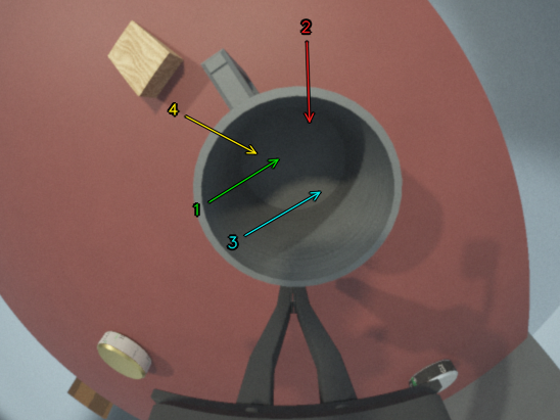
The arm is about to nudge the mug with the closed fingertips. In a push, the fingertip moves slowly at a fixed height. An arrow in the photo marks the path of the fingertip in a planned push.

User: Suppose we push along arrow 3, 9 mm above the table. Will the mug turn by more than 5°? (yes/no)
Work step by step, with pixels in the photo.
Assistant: The push goes from (245, 235) to (319, 192).
In the photo, it goes mostly right.
The center of mass is at (289, 162). Projected to the push's height, it's at (289, 154).
The push's line passes below the center of mass.
Pushing right, below the center of mass, turns it counterclockwise.
Answer: yes
